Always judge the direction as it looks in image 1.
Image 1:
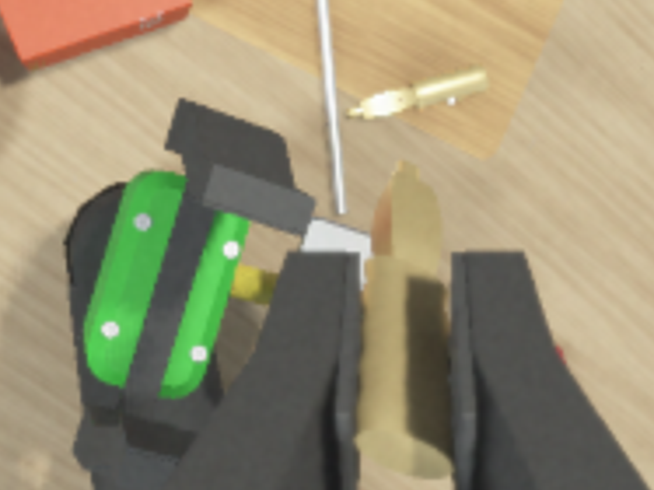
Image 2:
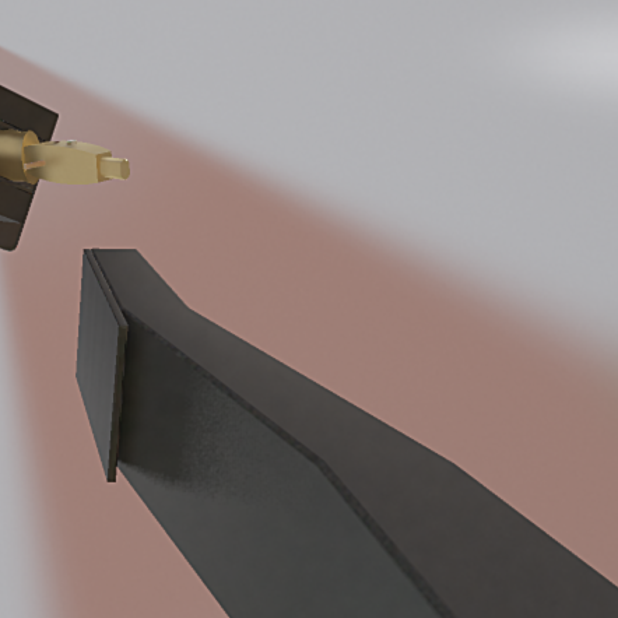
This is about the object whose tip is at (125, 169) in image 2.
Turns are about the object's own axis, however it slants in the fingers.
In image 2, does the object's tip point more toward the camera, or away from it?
Toward
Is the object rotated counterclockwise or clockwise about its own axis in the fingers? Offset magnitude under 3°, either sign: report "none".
Clockwise
